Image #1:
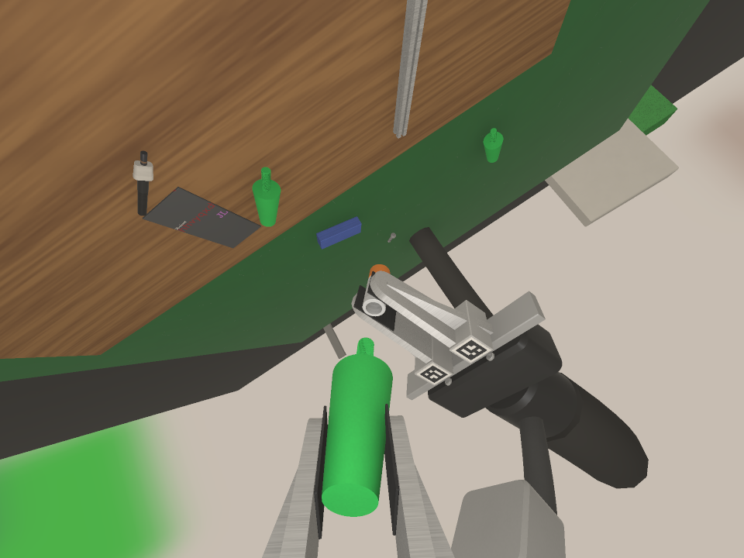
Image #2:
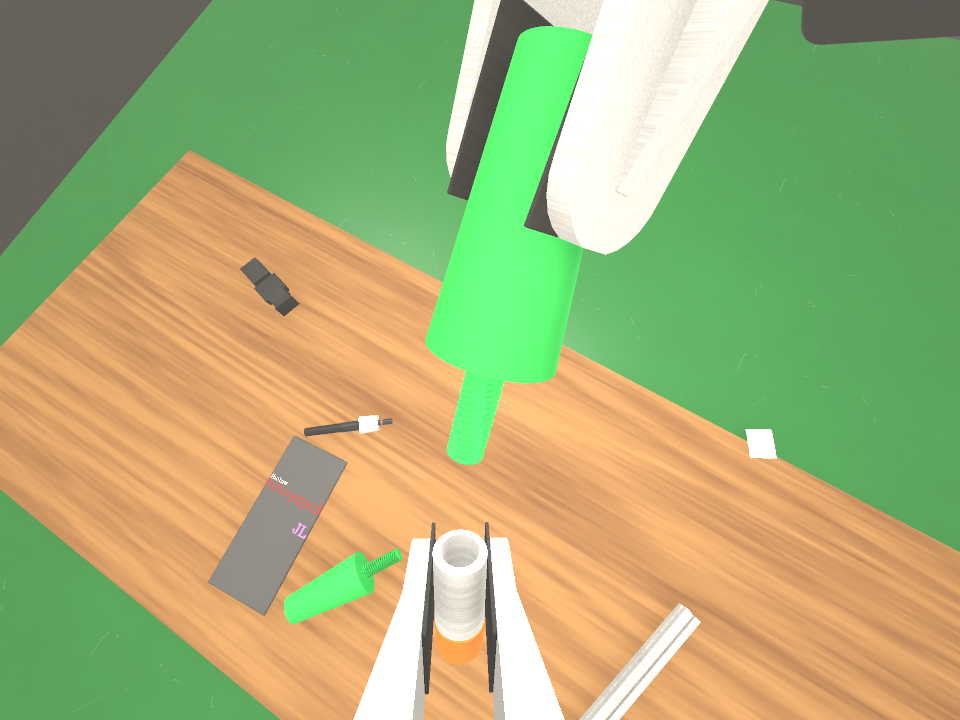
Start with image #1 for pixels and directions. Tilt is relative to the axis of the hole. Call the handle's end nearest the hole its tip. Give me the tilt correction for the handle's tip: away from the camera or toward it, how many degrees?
Toward the camera, 12°

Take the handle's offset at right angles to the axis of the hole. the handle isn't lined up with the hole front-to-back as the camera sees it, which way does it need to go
back, away from the camera

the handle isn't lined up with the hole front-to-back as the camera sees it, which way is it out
forward, toward the camera

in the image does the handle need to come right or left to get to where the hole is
right

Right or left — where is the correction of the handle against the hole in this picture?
Right

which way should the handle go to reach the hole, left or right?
right

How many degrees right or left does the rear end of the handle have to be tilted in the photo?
3° left.

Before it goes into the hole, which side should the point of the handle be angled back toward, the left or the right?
It should be angled back toward the right.
